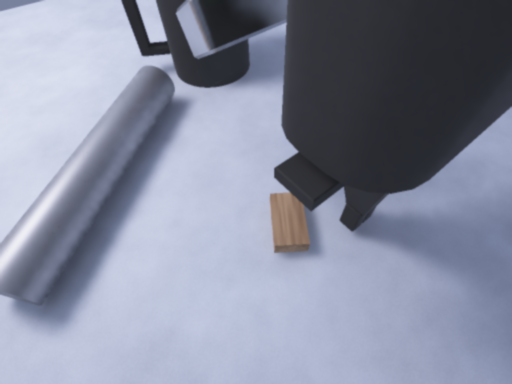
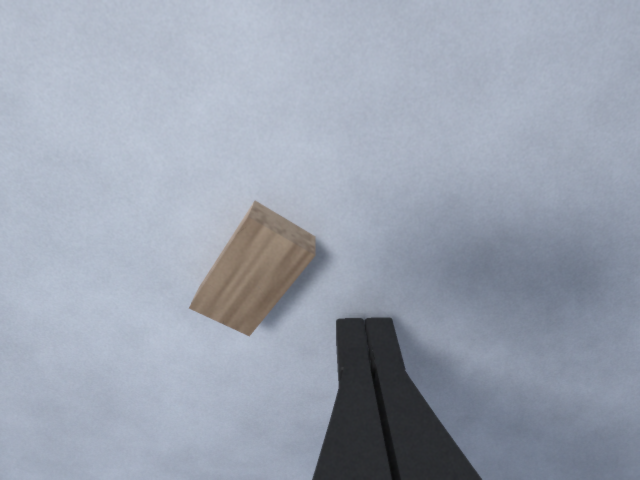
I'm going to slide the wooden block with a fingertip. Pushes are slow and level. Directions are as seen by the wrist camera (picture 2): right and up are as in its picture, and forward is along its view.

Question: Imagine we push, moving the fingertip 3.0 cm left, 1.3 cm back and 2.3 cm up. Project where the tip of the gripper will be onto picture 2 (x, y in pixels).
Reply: [268, 266]

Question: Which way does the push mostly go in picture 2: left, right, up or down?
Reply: left

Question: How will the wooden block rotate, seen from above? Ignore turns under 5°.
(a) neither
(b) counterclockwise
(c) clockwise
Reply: b

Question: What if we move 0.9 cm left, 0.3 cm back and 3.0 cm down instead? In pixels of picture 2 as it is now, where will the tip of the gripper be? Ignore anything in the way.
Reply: [336, 422]

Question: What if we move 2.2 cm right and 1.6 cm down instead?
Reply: [426, 377]

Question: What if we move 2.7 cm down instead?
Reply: [363, 407]

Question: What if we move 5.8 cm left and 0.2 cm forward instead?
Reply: [196, 327]
